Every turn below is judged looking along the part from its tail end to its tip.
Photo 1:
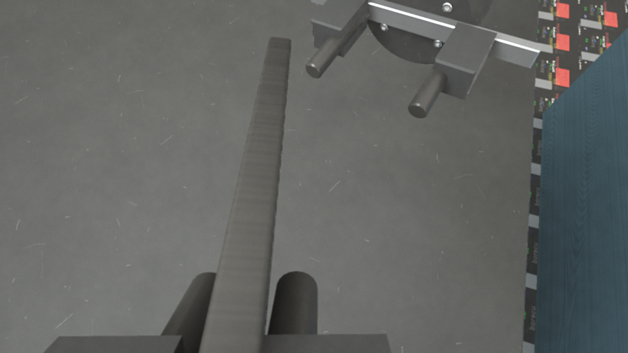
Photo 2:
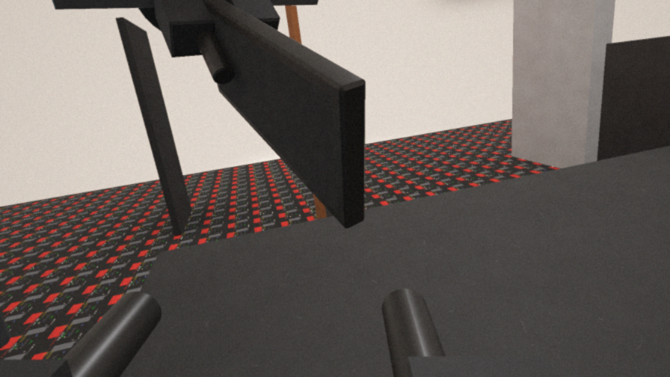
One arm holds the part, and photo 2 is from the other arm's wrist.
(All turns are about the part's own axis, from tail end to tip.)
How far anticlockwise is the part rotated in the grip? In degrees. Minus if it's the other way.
-9
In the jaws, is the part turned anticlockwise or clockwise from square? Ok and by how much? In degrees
Clockwise, 9°
